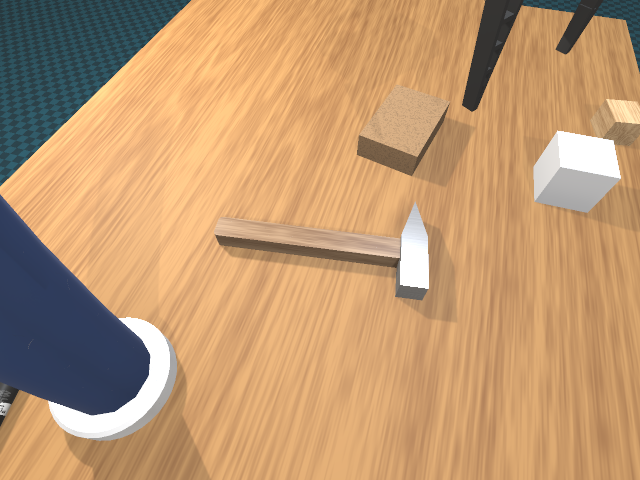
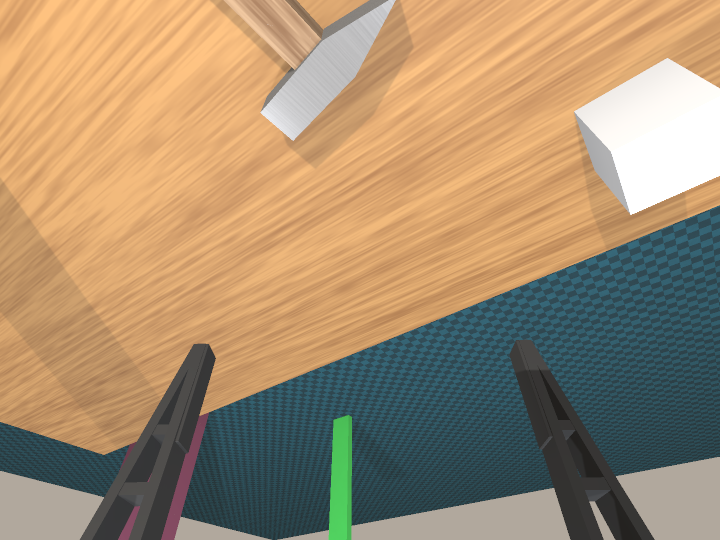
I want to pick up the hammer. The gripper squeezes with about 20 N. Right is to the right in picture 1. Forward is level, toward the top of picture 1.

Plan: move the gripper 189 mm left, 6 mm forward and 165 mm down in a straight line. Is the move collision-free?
Yes
